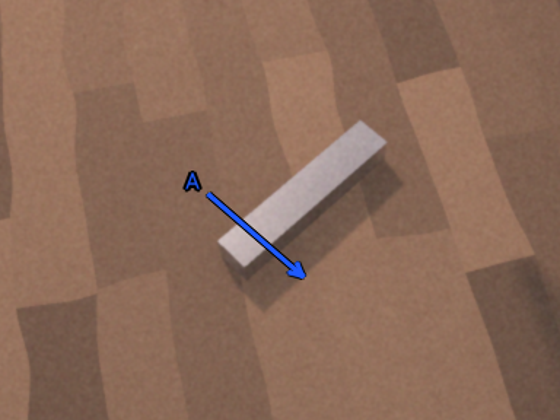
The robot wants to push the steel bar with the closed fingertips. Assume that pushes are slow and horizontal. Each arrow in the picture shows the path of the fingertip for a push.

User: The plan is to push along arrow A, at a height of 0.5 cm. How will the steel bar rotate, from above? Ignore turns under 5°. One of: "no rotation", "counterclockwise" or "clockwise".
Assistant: counterclockwise
